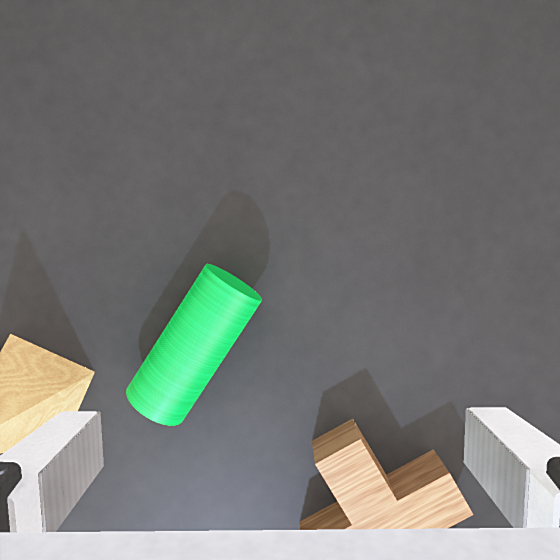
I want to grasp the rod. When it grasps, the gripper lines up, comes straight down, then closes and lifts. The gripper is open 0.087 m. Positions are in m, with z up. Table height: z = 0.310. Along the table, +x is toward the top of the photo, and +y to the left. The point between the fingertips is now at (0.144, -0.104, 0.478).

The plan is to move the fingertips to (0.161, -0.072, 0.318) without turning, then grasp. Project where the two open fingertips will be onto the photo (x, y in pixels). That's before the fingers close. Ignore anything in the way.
(151, 283) and (301, 281)

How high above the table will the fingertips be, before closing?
0.008 m

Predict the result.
It slips out as the fingers close.
